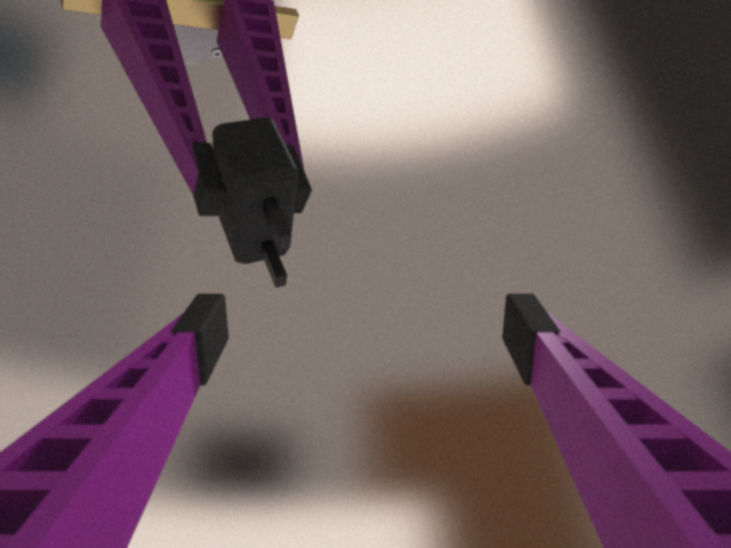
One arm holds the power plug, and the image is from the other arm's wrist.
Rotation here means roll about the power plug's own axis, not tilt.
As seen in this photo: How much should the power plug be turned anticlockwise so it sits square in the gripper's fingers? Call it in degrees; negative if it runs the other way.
-12
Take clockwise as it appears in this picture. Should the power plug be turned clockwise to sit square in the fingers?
yes
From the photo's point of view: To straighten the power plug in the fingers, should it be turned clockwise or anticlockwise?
clockwise
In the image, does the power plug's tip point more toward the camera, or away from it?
toward
